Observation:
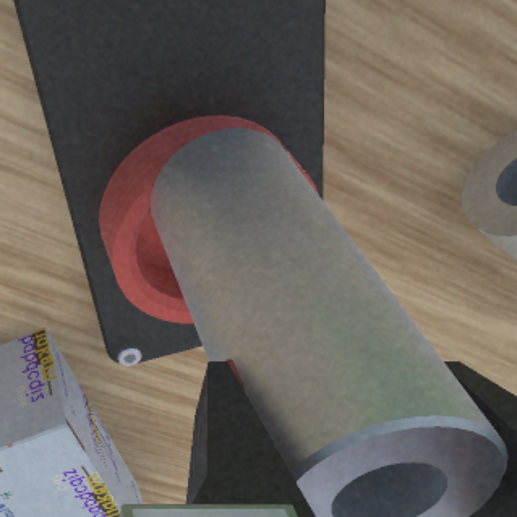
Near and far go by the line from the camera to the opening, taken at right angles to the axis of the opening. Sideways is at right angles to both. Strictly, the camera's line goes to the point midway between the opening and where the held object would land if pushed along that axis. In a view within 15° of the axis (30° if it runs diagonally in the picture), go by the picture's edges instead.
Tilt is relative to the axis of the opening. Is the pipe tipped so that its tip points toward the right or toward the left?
Its tip points toward the right.

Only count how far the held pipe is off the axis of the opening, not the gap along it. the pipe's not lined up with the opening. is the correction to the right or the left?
to the left

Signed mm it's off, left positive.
-5.9 mm

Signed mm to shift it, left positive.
5.9 mm

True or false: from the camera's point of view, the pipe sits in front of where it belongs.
True
